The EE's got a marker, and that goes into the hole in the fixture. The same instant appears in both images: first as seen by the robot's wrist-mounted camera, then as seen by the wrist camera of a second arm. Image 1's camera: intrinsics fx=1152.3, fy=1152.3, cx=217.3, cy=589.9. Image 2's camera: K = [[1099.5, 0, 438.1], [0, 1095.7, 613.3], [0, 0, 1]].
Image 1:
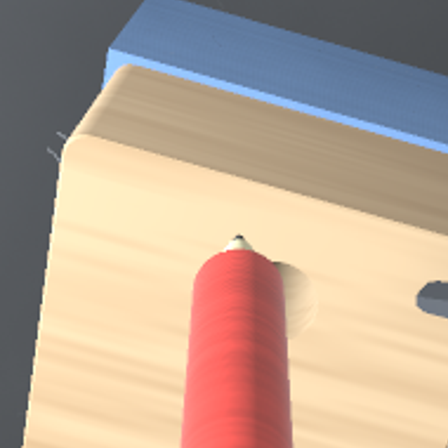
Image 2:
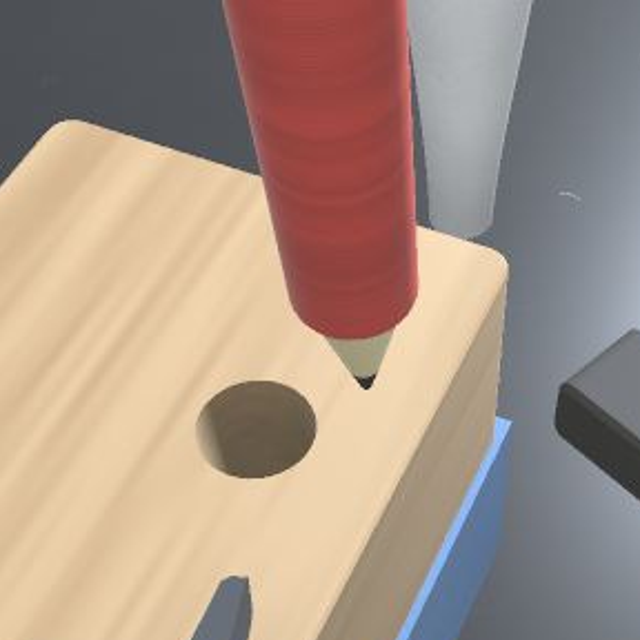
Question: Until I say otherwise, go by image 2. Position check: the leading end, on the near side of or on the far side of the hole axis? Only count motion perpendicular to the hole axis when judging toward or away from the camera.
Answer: far side
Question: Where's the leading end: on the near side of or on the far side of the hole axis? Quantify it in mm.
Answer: far side, 1 mm
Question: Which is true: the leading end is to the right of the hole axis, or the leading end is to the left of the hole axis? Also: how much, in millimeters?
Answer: right, 14 mm
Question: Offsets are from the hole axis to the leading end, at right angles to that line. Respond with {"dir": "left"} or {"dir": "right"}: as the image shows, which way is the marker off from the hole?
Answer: {"dir": "right"}
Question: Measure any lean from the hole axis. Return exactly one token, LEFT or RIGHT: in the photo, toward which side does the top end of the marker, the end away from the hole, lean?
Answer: LEFT
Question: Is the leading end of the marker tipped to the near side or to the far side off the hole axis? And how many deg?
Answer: far side, 7°
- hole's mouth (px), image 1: (274, 302)
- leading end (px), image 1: (239, 238)
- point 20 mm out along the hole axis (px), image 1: (261, 357)
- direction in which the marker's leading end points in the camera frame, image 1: [0.02, -0.64, 0.76]
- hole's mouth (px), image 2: (255, 428)
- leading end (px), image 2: (366, 384)
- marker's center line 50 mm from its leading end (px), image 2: (323, 56)
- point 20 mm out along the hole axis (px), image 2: (230, 318)
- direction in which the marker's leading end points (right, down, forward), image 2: [0.01, 0.34, 0.94]
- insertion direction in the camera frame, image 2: [-0.01, 0.45, 0.89]
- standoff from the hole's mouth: 4 mm
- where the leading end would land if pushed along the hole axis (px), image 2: (368, 406)
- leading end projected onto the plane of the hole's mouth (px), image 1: (242, 228)
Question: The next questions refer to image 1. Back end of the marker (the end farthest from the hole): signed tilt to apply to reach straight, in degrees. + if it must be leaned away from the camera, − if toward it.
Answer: 2°
